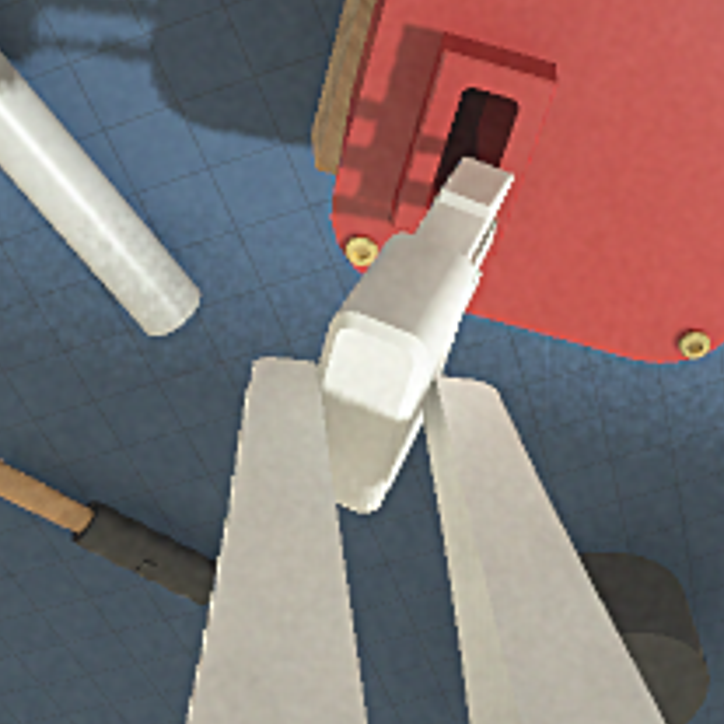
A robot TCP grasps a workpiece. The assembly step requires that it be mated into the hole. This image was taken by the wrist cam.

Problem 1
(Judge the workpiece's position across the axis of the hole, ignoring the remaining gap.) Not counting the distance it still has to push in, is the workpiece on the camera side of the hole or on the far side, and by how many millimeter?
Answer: On the far side, 6 mm.
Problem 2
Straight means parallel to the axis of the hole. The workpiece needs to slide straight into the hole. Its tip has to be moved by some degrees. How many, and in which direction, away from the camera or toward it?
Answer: 6 degrees, toward the camera.
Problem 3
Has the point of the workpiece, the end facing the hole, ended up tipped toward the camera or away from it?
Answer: Away from it
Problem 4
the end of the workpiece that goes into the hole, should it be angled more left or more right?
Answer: left
